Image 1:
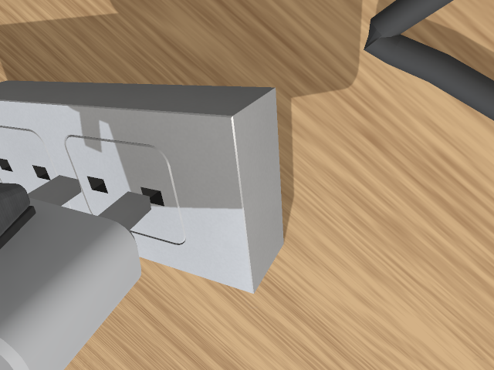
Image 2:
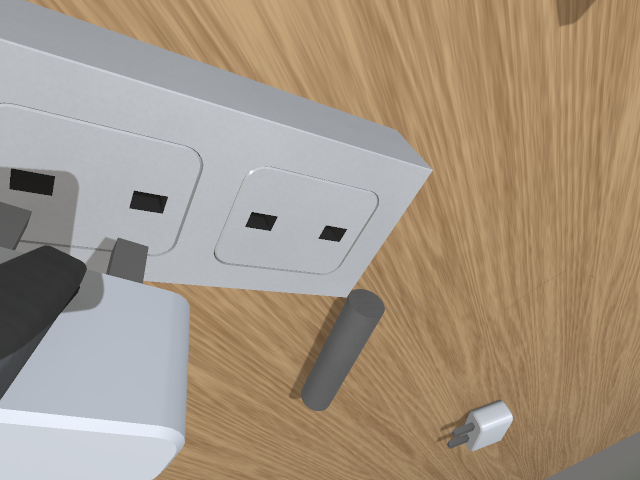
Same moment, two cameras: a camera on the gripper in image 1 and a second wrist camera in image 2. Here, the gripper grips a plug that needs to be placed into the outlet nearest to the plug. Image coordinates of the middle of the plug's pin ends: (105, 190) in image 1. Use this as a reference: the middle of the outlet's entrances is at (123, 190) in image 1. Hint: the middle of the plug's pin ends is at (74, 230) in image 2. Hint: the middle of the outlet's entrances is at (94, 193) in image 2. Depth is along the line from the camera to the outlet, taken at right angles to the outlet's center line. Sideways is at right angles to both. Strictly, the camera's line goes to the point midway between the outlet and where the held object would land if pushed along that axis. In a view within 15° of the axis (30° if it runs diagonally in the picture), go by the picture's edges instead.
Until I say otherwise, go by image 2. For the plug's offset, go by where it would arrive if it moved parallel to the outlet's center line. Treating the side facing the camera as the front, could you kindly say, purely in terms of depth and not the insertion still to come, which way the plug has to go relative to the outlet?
Toward the front
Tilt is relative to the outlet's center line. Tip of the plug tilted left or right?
Right
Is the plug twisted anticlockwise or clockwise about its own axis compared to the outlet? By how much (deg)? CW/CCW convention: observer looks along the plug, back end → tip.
clockwise, 7°
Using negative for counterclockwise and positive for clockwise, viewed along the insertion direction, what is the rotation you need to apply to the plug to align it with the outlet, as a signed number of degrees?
-7°
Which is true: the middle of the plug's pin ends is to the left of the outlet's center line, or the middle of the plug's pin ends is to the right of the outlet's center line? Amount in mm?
left, 3 mm
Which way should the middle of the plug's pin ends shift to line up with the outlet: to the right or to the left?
right
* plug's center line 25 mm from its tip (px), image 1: (23, 251)
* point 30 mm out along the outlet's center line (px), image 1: (26, 255)
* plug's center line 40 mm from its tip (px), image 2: (4, 418)
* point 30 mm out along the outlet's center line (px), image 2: (85, 299)
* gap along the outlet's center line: 7 mm
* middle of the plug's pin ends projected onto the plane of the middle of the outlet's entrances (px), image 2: (77, 208)
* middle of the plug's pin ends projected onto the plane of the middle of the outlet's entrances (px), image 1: (125, 177)
